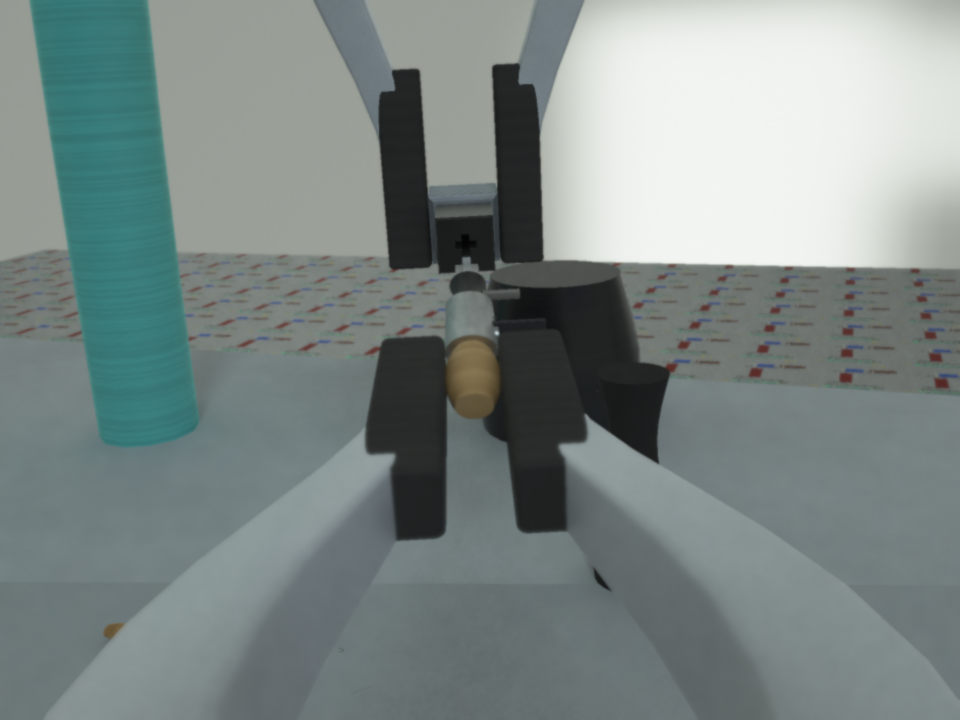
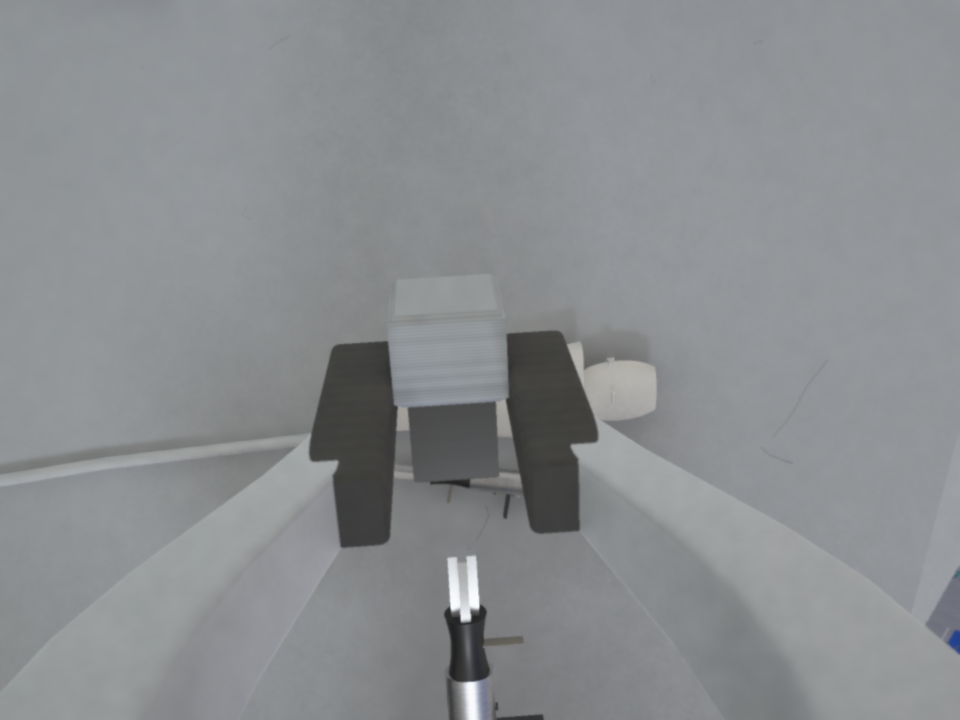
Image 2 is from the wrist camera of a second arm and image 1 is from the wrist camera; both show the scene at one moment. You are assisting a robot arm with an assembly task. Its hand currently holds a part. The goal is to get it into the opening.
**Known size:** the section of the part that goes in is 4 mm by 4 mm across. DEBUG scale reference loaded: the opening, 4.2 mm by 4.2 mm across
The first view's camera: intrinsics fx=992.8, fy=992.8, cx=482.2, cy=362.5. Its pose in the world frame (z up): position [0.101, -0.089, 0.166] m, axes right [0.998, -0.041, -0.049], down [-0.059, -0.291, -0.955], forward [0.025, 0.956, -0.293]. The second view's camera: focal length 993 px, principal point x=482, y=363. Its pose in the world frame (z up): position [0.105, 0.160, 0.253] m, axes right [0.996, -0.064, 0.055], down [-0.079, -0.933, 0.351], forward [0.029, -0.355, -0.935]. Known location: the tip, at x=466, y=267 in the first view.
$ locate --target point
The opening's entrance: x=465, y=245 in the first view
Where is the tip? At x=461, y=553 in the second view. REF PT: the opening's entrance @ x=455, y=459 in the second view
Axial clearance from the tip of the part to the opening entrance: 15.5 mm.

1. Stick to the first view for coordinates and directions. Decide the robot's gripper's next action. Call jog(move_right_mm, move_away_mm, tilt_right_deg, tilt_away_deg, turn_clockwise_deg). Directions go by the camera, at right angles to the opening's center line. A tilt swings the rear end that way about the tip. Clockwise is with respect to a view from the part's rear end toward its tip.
jog(0.0, 0.0, 0, 0, 0)
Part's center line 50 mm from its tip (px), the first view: x=472, y=375
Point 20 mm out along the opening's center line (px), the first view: x=467, y=275
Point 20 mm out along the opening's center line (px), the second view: x=463, y=579
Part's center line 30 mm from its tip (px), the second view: x=471, y=712
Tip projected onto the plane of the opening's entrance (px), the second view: x=455, y=459
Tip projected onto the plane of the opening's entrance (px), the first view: x=465, y=245
